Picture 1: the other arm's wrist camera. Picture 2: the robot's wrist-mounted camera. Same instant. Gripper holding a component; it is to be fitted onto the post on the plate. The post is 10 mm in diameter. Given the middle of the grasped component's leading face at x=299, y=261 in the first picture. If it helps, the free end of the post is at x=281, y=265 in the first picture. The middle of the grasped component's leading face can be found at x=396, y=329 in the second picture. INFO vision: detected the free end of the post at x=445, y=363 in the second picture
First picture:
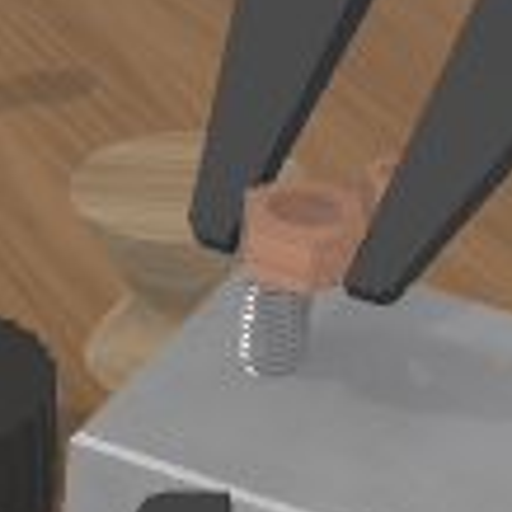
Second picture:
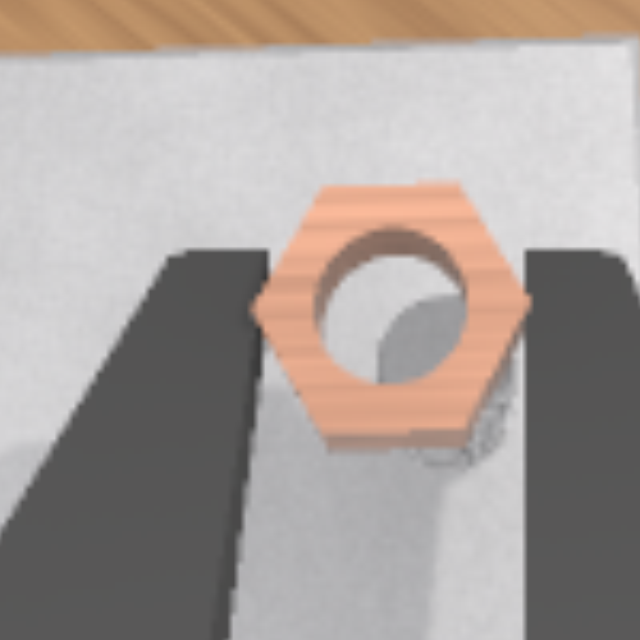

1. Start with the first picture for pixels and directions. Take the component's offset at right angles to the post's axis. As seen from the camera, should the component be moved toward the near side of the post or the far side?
far
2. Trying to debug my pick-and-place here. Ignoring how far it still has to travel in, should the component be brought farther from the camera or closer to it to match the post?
Farther
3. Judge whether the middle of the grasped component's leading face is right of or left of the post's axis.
Right
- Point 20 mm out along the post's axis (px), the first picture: x=295, y=141
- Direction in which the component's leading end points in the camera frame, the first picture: [-0.13, 0.91, 0.38]
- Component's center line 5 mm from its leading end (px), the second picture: x=393, y=315
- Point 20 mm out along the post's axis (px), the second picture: x=435, y=302
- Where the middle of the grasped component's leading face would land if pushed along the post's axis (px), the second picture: x=398, y=337
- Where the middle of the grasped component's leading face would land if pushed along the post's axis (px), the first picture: x=297, y=278
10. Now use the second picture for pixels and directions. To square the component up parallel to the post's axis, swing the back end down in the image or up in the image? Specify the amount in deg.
Up, 1°
